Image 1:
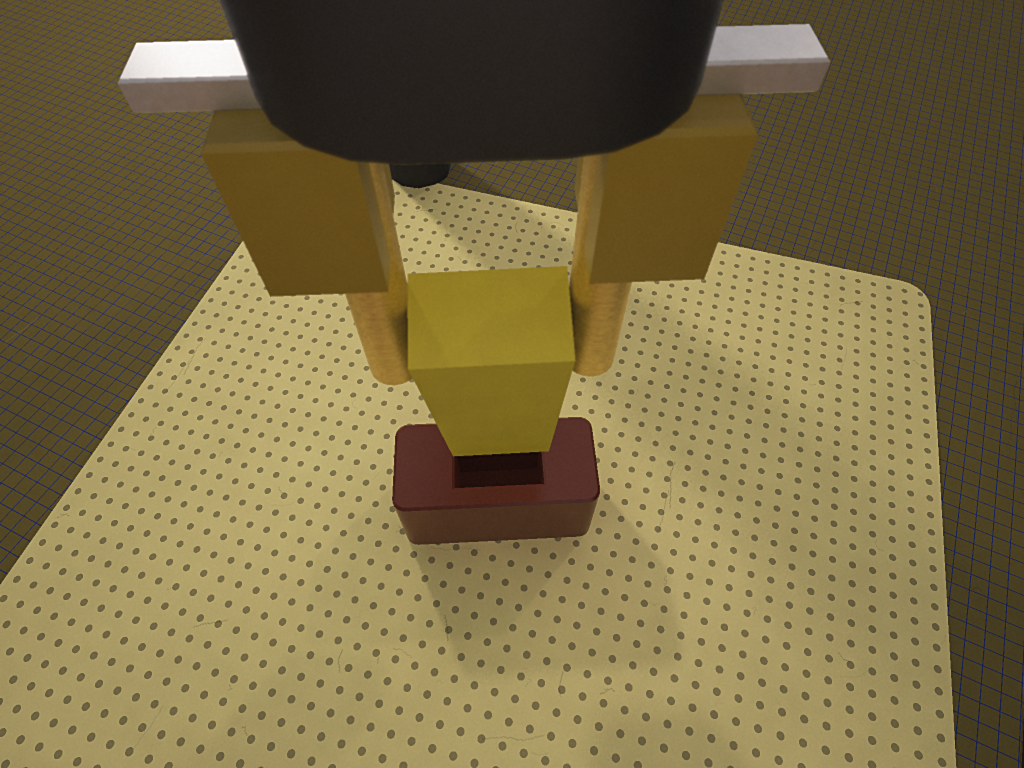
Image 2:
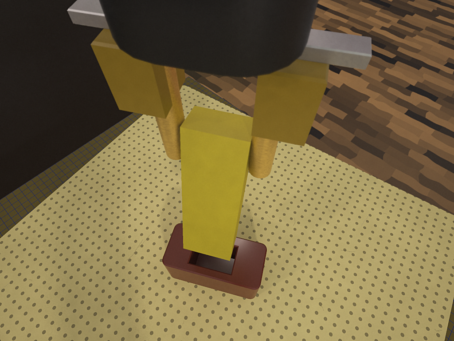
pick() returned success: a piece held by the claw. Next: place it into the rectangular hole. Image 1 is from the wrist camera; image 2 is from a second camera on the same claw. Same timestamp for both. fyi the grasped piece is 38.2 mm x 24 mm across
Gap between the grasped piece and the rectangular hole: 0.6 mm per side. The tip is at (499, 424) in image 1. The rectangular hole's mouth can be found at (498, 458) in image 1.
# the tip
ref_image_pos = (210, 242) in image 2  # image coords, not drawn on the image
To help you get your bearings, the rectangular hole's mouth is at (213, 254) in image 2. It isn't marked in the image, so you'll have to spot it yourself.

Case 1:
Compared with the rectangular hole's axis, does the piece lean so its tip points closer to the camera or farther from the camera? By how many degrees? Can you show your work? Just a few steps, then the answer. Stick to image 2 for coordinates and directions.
Tip at (210, 242)
50 mm back along its center line: (214, 201)
If it were straight, that would be at (207, 216)
The difference has a component of 15.6 px farther from the camera
At about 1.33 px/mm, that's 15.6 / 1.33 = 11.7 mm
Its tail end leans asin(11.7 / 50) = 14° that way, so its tip points closer to the camera
Answer: 14° closer
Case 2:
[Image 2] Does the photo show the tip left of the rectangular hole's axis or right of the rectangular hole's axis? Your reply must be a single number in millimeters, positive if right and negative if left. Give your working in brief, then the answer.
Tip at (210, 242), rectangular hole at (213, 254)
Gap along the axis ≈ 32.8 mm
Pushed straight in, it lands at (212, 254)
Its miss has a component of 1.1 px left
Scale that way ≈ 1.1 px/mm
Offset = 1.1 / 1.1 = 1.0 mm
Answer: -1.0
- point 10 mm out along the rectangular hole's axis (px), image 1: (497, 449)
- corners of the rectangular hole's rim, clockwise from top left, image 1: (454, 435), (540, 431), (544, 482), (454, 487)
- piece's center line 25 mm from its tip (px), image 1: (498, 409)
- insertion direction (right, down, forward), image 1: [0.00, 0.53, 0.85]
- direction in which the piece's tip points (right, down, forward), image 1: [0.00, 0.29, 0.96]
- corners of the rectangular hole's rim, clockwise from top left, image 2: (197, 236), (237, 246), (231, 274), (188, 262)
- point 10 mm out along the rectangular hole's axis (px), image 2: (213, 251)
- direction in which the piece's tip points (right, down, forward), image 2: [-0.09, 0.74, 0.66]
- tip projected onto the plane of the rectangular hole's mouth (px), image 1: (500, 458)
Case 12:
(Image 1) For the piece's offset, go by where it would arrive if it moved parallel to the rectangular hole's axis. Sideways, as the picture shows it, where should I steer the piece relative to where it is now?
Further left
